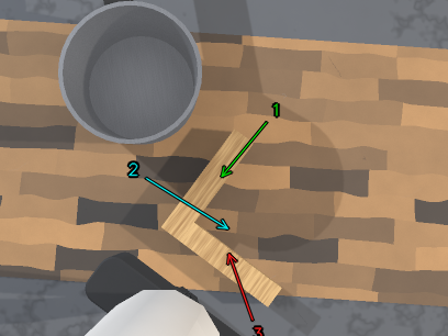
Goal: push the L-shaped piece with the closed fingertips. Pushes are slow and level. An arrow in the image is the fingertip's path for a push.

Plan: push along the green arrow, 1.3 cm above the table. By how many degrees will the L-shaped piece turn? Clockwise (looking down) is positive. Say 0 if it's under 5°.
-10
